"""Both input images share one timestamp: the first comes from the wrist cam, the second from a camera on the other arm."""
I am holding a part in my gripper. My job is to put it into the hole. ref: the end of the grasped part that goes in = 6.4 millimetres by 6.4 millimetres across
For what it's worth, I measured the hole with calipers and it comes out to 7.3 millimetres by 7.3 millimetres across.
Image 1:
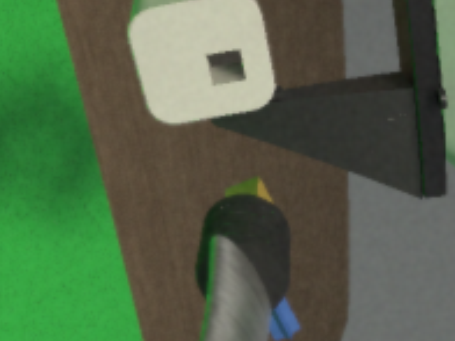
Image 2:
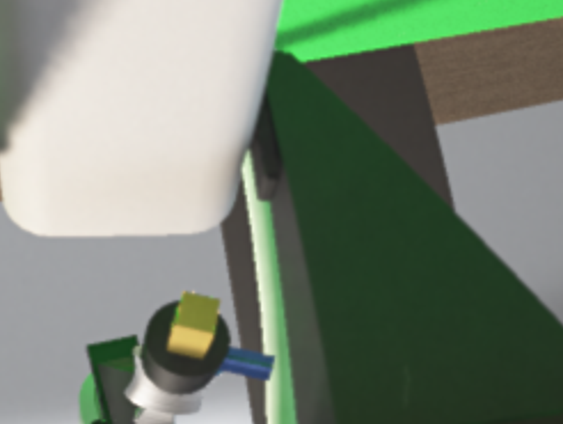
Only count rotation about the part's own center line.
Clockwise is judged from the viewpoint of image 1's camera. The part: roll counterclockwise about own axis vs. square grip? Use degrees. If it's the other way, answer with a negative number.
28
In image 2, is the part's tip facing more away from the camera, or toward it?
Toward
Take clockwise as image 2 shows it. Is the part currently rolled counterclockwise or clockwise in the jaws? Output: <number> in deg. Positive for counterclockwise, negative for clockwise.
-28
